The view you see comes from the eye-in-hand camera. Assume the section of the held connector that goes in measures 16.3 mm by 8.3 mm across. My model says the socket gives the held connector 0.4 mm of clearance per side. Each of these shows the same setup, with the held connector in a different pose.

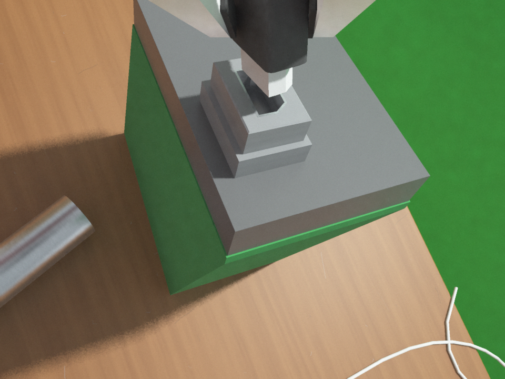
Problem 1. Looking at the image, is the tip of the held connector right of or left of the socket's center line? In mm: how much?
right, 1.0 mm
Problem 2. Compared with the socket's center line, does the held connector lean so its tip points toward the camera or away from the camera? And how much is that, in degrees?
toward, 11°
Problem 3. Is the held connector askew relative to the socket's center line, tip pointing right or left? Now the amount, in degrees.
right, 14°
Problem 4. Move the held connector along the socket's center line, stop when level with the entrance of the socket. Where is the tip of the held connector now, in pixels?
(264,95)
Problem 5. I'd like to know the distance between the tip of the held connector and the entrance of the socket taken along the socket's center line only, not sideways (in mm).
6.1 mm

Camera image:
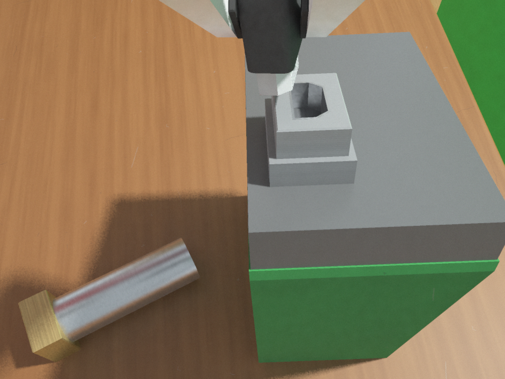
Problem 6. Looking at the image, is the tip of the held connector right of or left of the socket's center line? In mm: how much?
left, 7.9 mm
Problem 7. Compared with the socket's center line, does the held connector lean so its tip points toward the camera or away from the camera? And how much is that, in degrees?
away, 3°
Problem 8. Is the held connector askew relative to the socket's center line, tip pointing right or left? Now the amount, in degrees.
right, 5°
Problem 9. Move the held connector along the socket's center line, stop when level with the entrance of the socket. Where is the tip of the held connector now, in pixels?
(280,95)
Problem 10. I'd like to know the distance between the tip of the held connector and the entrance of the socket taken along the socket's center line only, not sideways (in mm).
5.6 mm

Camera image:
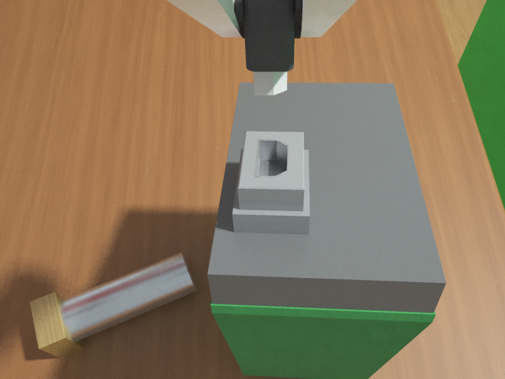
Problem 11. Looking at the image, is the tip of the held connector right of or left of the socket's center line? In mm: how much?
0.0 mm
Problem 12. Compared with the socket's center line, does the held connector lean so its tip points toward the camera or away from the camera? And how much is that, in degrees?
0°
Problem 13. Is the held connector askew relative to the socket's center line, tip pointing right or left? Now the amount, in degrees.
0°
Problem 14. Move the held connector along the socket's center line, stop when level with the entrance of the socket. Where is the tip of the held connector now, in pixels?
(272,157)
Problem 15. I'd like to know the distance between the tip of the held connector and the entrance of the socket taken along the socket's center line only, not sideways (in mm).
27.7 mm

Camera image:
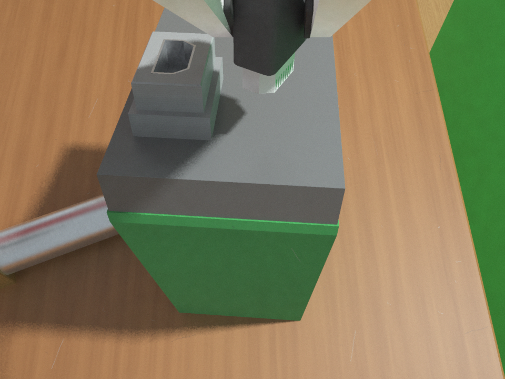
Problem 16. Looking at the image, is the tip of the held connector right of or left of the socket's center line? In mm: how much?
right, 26.5 mm
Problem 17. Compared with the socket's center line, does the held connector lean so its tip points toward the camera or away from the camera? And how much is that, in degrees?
away, 1°
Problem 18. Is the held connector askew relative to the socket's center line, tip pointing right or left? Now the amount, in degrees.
left, 1°
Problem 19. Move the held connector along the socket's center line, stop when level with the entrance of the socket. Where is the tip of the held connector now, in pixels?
(270,80)
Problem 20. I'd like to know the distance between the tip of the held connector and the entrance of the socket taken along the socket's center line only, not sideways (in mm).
0.9 mm

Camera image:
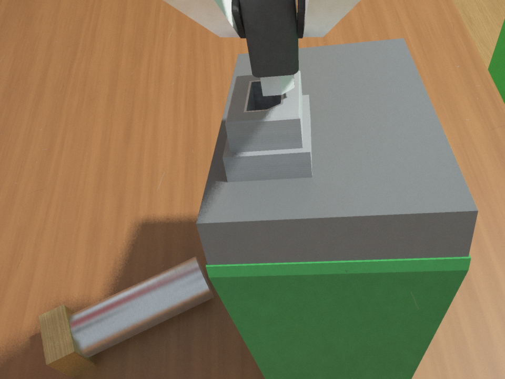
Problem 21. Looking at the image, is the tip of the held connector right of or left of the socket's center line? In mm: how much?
right, 4.4 mm
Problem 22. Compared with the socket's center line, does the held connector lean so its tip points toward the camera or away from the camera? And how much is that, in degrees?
away, 14°
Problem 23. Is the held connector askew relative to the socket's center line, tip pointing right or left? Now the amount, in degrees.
right, 1°
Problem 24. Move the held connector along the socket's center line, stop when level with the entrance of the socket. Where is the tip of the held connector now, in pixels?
(280,89)
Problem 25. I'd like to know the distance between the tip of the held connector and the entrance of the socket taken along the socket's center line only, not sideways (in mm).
4.2 mm

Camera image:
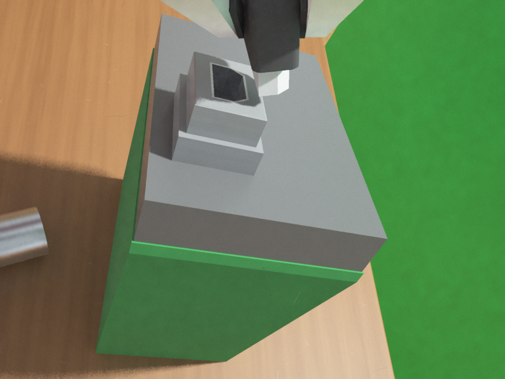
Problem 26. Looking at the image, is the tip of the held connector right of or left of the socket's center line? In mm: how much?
right, 10.1 mm
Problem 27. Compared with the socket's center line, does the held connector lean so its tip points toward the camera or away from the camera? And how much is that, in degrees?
away, 6°
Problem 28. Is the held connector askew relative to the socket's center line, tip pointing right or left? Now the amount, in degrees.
right, 20°
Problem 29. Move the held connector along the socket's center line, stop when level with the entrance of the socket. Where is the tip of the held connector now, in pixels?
(263,95)
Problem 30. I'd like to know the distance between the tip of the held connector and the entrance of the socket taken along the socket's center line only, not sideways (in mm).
5.3 mm

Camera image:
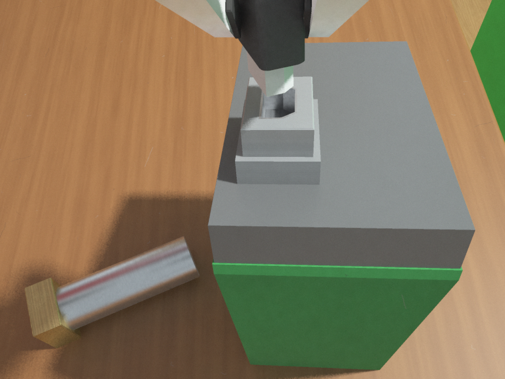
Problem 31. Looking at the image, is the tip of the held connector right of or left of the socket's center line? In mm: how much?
left, 1.9 mm
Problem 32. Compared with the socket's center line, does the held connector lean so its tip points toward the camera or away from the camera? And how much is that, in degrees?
toward, 2°
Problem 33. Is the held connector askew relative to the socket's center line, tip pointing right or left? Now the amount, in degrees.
right, 1°
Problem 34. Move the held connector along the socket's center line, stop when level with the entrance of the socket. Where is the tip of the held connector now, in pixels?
(272,105)
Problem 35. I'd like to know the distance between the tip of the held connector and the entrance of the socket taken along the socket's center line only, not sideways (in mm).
7.8 mm

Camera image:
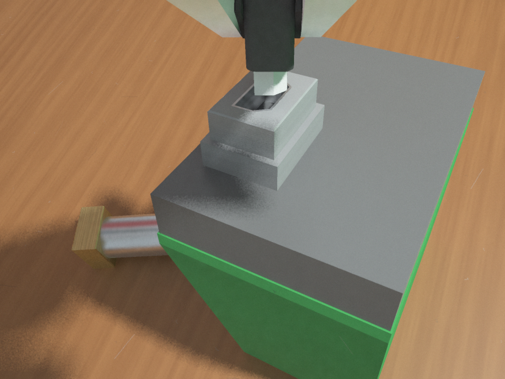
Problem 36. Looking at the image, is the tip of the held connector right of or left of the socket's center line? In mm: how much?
right, 1.9 mm
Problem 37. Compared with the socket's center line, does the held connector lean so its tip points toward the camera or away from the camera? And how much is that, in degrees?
away, 1°
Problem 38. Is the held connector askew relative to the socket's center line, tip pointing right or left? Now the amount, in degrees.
right, 1°
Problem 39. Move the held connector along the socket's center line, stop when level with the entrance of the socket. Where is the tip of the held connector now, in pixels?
(271,87)
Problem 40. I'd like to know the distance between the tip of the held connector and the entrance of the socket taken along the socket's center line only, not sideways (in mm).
2.4 mm
